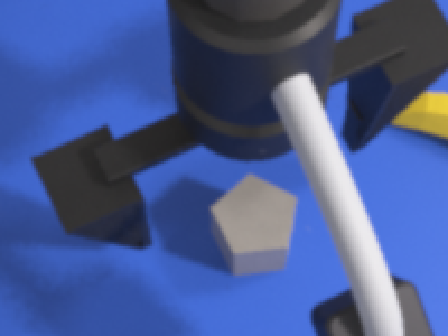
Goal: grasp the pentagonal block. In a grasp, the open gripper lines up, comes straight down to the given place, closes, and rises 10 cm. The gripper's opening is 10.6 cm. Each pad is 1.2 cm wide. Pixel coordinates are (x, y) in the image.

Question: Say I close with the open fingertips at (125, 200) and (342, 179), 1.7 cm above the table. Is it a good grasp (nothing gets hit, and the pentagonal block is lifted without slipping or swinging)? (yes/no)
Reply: no
